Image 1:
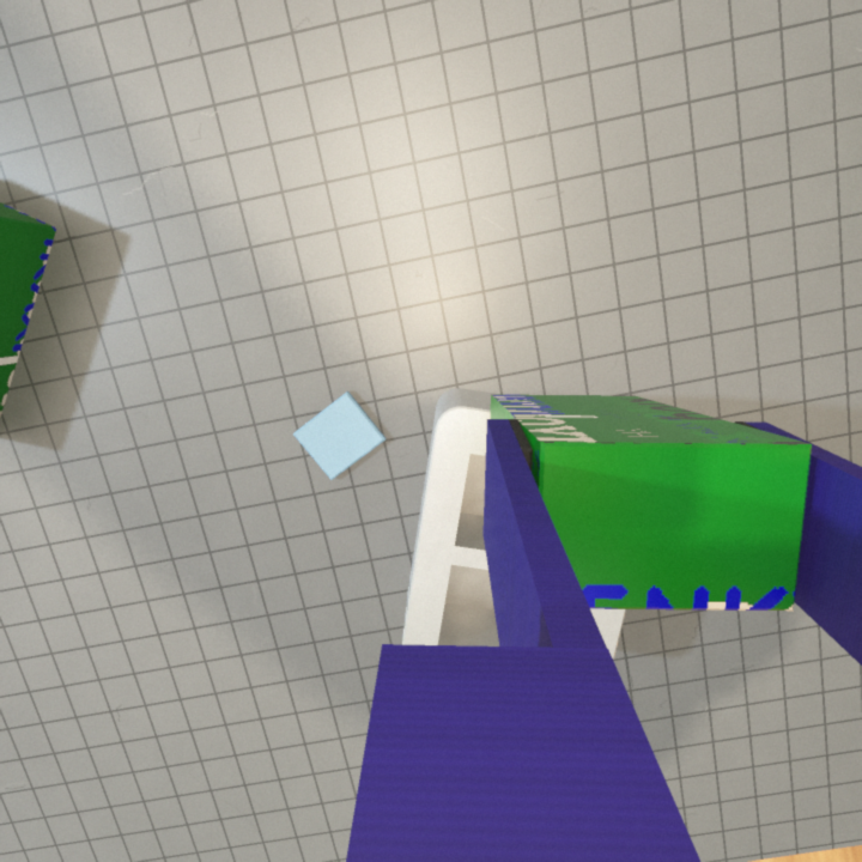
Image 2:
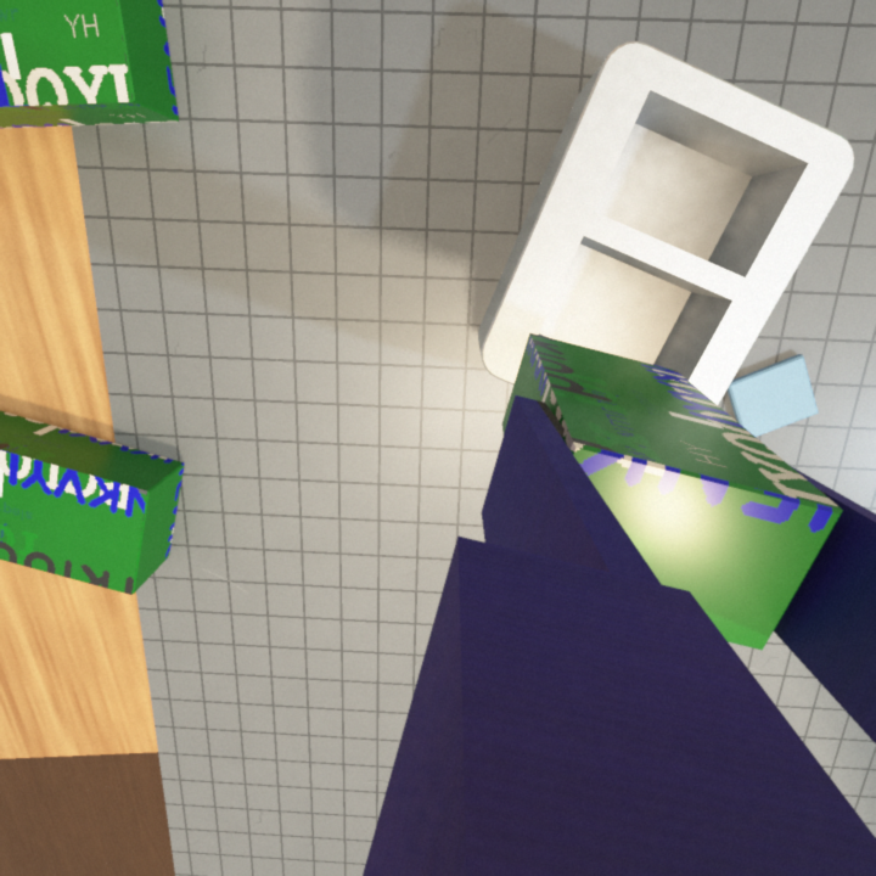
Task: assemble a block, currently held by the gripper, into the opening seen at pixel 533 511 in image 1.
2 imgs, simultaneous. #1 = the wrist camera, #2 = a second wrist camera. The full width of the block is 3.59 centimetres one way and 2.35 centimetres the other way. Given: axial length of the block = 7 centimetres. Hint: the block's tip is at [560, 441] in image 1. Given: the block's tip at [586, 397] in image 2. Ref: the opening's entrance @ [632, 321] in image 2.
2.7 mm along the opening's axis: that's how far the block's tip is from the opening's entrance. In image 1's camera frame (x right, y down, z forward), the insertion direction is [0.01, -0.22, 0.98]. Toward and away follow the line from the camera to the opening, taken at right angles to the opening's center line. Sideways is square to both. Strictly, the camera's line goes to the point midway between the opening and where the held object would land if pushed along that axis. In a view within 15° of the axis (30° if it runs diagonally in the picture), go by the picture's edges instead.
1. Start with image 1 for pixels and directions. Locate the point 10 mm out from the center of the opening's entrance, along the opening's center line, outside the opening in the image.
[540, 525]
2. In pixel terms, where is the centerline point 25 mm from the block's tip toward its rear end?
[585, 461]
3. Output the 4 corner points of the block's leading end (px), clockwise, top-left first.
[492, 396], [632, 397], [626, 484], [490, 483]
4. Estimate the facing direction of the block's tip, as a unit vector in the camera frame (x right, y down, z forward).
[0.01, -0.15, 0.99]
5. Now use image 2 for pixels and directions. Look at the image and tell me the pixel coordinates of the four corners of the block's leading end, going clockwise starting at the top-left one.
[530, 334], [672, 371], [638, 455], [504, 421]
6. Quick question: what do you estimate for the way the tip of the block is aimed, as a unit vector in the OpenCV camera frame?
[0.06, -0.37, 0.93]
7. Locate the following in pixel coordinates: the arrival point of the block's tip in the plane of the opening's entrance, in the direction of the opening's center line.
[584, 394]
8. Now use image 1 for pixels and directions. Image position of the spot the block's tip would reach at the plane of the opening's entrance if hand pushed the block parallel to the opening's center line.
[558, 438]
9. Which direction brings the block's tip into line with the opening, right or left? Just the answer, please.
Left
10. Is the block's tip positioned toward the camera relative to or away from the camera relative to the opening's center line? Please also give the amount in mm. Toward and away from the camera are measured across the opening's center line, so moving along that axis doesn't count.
13.9 mm toward
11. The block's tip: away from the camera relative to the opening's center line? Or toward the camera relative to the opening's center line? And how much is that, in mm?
13.9 mm toward
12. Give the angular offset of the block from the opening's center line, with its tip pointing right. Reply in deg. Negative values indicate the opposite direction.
-2
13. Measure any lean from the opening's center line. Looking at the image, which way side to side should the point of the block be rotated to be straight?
Right
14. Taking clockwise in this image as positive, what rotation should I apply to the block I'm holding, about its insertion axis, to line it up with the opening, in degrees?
+8°
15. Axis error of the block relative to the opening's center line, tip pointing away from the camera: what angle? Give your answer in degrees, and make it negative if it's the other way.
3
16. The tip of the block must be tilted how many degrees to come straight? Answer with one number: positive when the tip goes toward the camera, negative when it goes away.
+3°
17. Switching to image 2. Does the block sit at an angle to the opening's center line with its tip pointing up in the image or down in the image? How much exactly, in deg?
4 deg up
